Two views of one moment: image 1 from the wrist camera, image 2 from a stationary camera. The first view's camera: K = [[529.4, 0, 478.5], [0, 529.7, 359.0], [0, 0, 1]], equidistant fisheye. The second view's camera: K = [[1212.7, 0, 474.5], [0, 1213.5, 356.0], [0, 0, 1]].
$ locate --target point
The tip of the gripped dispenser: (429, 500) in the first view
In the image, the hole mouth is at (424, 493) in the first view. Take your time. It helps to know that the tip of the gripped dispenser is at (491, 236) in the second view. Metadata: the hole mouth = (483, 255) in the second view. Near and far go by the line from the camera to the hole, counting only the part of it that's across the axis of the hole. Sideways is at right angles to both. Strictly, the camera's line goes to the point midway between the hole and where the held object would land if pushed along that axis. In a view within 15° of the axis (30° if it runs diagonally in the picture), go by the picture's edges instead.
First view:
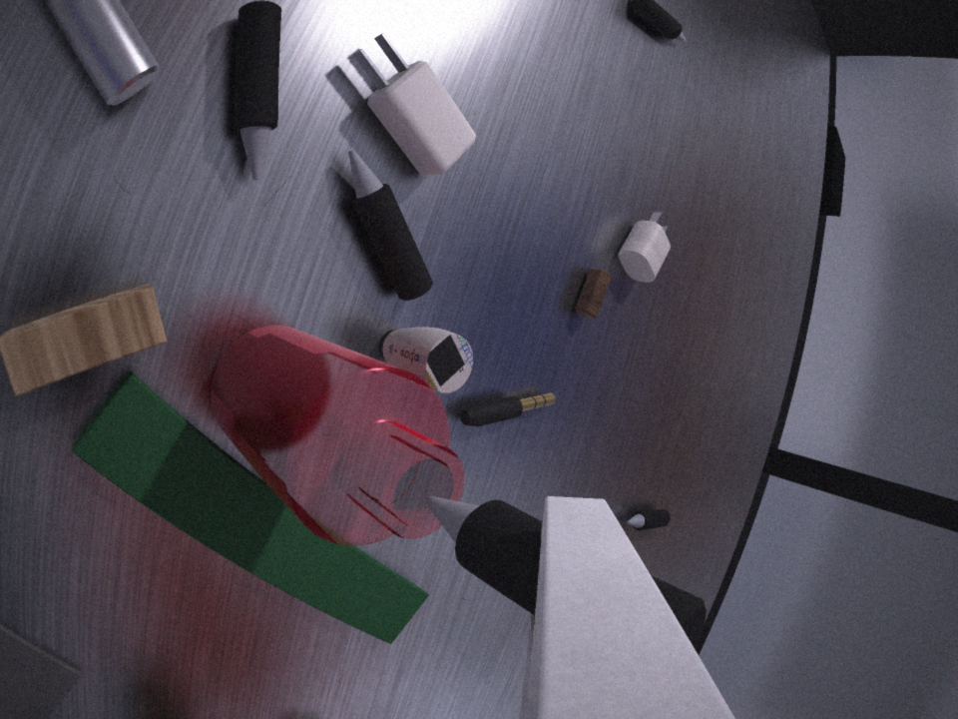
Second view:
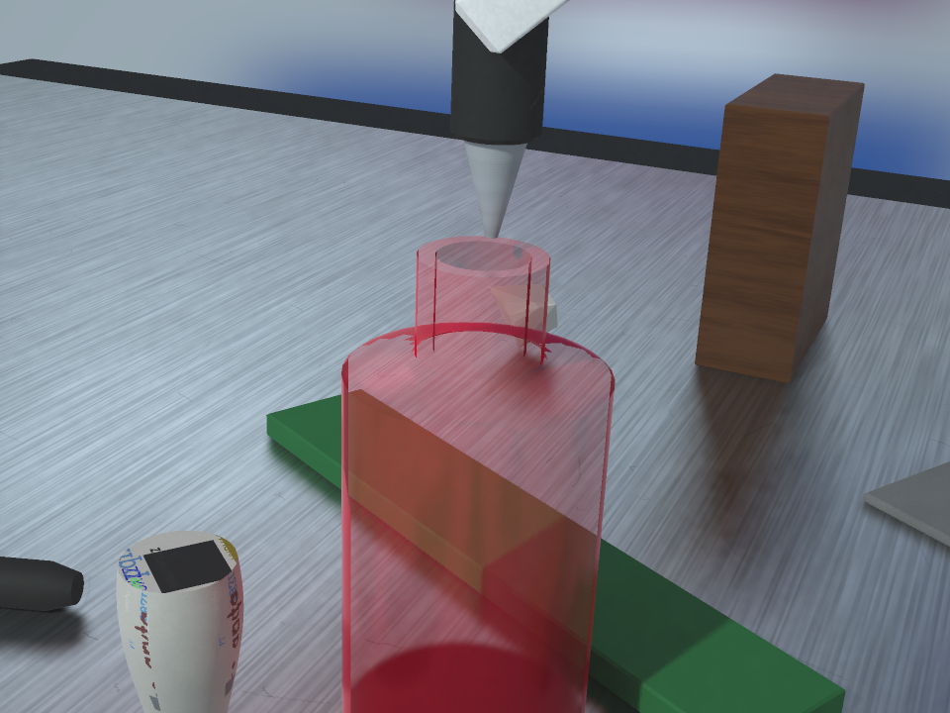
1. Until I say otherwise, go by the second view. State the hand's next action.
It's lined up and straight, so guide it straight in.
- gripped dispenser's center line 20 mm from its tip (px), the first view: (489, 538)
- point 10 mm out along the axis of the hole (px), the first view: (451, 510)
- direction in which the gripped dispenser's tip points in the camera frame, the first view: [-0.66, -0.19, 0.73]
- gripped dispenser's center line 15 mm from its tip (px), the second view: (495, 152)
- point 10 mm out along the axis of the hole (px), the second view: (486, 200)
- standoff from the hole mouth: 3.6 mm
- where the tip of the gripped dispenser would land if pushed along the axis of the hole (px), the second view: (490, 256)
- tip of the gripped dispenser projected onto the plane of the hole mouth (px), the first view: (420, 494)
